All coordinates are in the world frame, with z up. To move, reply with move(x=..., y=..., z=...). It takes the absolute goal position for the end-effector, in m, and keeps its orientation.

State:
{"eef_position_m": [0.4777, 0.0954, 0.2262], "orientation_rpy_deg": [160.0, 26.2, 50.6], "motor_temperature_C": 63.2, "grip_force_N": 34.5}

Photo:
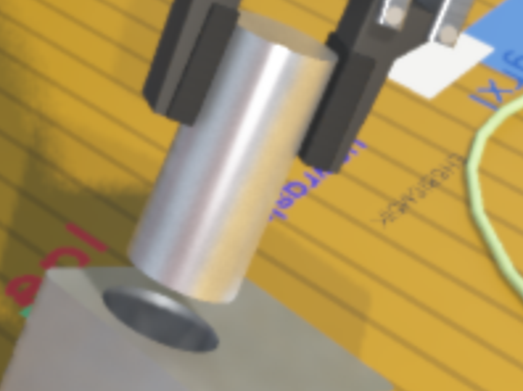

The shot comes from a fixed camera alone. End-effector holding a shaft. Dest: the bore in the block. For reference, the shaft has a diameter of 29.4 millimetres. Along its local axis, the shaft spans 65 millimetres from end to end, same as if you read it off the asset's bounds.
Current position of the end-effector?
[0.4777, 0.0954, 0.2262]
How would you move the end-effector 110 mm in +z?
move(x=0.4777, y=0.0954, z=0.3362)
